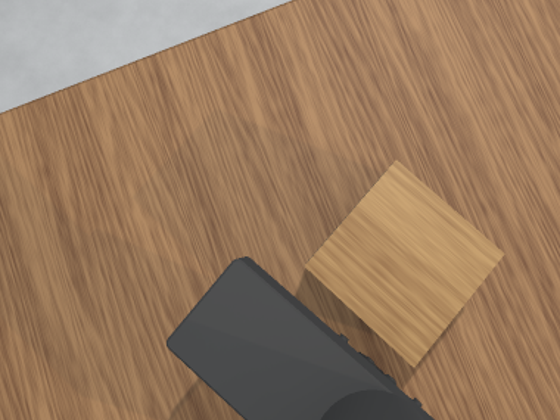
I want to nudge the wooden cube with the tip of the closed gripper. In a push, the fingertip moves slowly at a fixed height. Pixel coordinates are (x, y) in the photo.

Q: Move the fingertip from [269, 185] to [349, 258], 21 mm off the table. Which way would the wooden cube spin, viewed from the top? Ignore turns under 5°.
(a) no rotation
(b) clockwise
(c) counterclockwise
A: c
